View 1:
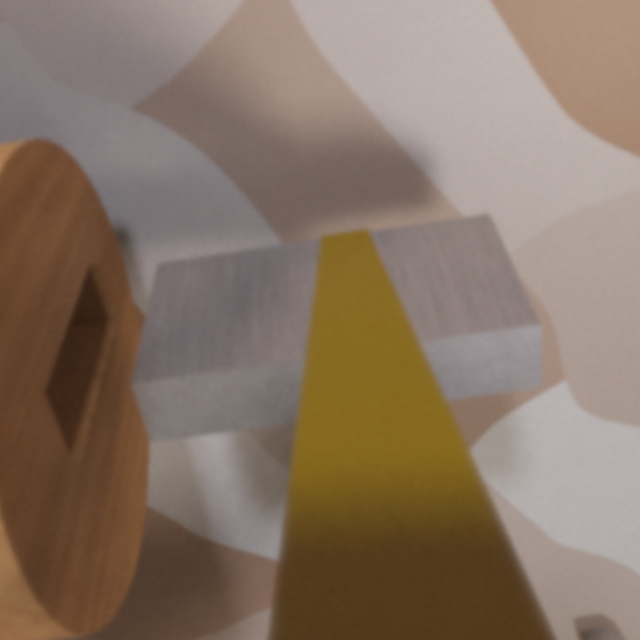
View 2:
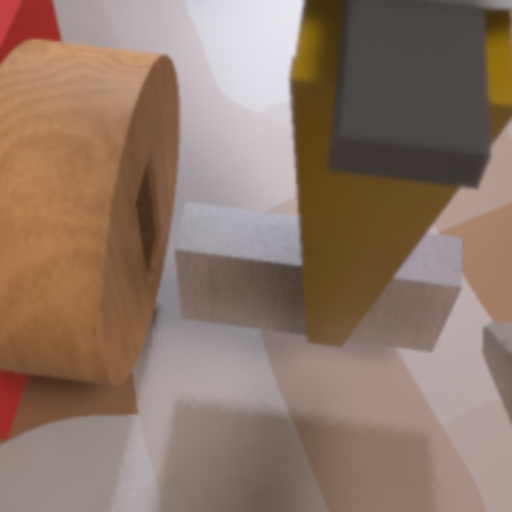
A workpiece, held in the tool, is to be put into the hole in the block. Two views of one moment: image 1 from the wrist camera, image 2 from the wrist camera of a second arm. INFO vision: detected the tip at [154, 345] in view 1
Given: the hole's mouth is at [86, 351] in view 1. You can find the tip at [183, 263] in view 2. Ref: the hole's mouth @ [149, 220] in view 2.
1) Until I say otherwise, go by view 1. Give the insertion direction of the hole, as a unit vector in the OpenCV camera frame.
[-0.99, 0.15, 0.04]

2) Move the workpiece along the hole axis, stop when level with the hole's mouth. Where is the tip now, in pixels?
[104, 353]

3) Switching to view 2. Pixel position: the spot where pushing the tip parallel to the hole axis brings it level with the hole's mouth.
[146, 258]

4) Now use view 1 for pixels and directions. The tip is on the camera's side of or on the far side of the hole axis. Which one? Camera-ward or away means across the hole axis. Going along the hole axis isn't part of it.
far side

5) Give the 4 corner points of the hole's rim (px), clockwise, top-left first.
[94, 260], [114, 320], [76, 461], [48, 393]

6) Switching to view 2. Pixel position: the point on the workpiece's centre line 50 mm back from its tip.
[411, 293]

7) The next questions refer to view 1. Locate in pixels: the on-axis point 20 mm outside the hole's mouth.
[217, 332]

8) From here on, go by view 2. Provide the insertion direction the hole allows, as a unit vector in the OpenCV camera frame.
[-0.99, -0.12, 0.05]

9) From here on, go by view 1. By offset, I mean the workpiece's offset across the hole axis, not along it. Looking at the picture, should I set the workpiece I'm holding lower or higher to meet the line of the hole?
higher

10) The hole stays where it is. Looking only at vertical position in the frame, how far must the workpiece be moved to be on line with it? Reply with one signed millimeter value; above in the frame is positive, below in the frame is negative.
+0.6 mm

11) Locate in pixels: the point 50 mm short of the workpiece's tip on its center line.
[466, 300]

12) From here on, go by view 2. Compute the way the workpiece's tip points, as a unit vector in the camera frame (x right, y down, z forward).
[-0.99, -0.12, 0.05]

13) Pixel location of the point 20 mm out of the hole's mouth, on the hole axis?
[241, 232]

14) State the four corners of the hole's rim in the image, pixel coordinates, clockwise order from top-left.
[150, 153], [160, 234], [149, 280], [136, 202]
